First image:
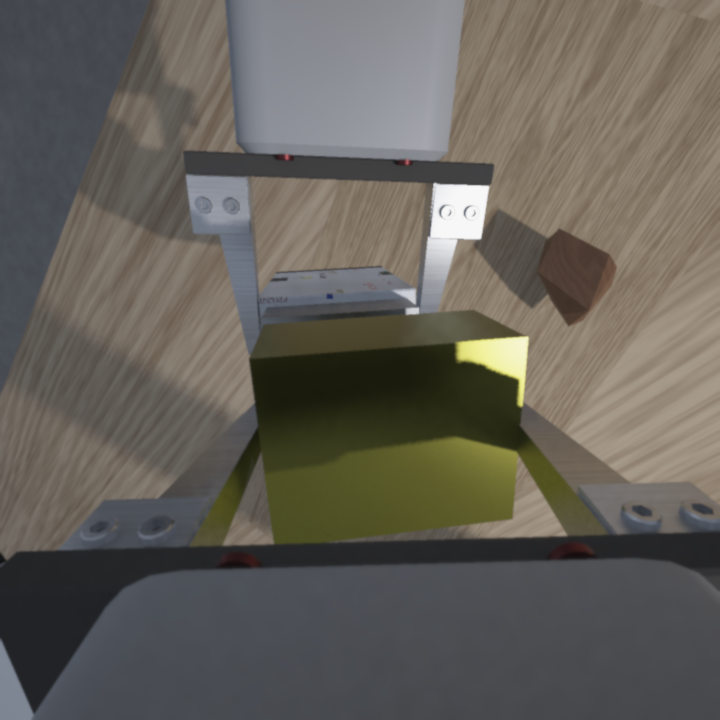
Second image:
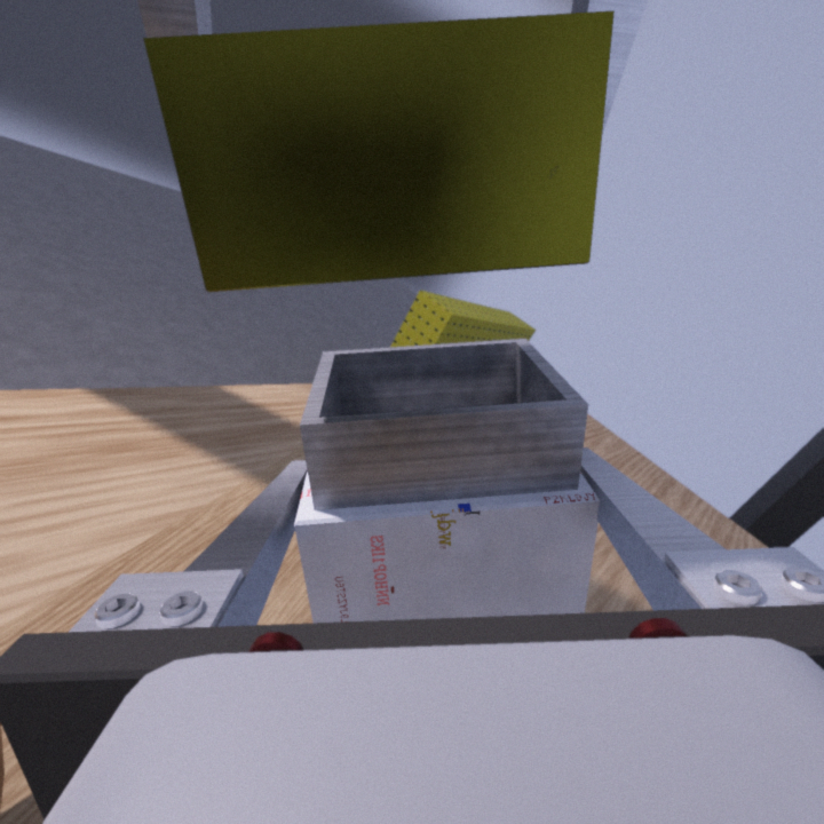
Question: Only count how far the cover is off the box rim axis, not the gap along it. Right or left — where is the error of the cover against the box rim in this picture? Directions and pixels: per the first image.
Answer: Right
